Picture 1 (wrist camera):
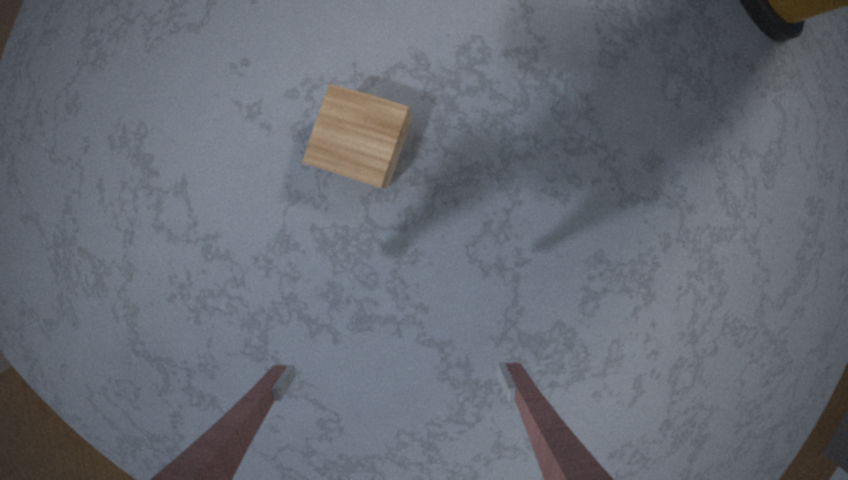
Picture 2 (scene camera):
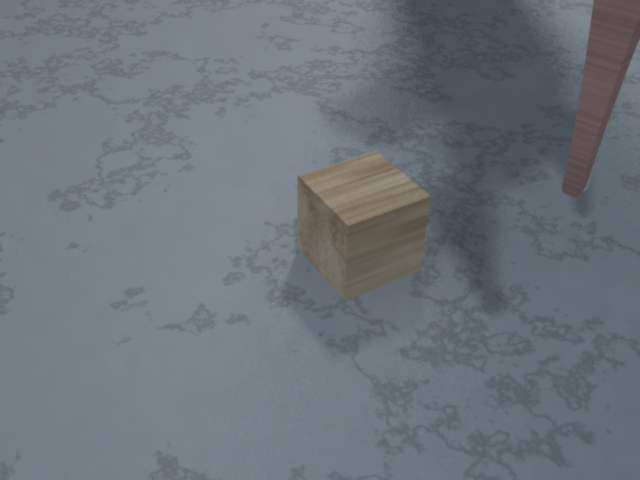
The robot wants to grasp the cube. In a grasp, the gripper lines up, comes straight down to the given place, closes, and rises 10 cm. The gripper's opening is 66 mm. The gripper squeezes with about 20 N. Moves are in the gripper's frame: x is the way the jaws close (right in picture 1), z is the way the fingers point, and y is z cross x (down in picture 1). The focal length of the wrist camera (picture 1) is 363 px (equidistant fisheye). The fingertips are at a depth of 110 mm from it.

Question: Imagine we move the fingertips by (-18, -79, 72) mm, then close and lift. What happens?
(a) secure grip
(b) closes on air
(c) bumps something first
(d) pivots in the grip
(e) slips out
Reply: a
